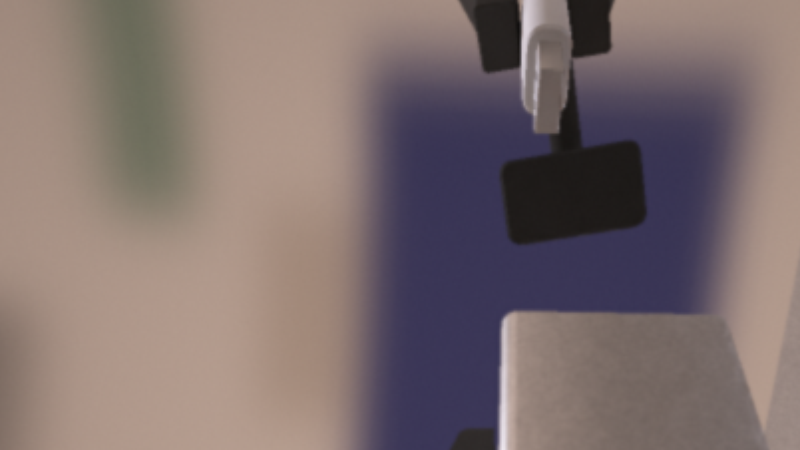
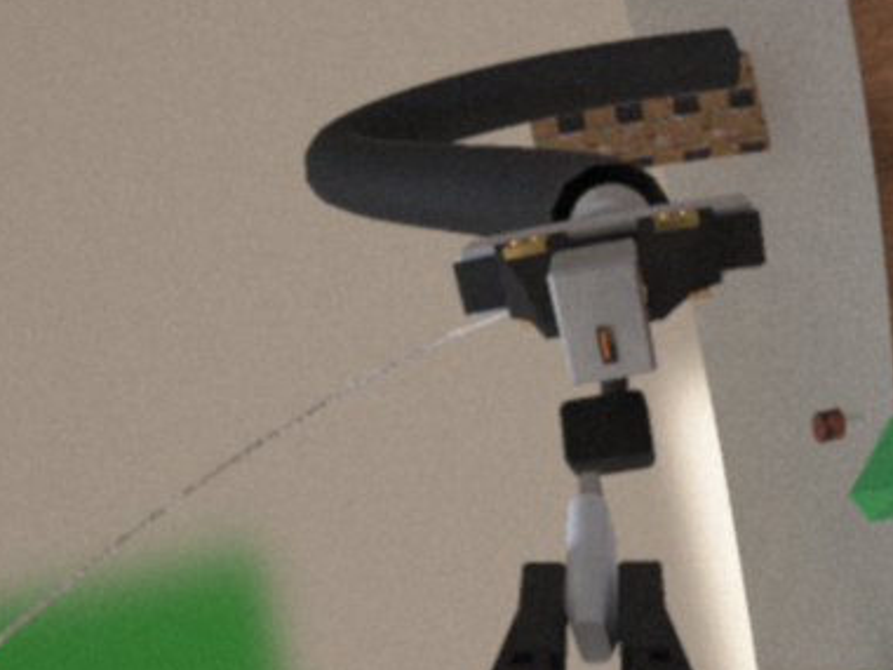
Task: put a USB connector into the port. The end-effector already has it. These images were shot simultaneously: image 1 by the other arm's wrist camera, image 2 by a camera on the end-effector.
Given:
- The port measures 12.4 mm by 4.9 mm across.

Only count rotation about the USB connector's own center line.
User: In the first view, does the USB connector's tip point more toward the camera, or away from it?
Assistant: toward
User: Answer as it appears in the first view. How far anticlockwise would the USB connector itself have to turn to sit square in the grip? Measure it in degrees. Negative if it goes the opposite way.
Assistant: 11
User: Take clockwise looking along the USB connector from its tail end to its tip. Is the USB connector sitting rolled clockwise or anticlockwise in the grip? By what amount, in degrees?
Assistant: anticlockwise, 11°
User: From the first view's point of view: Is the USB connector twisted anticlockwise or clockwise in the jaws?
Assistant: clockwise
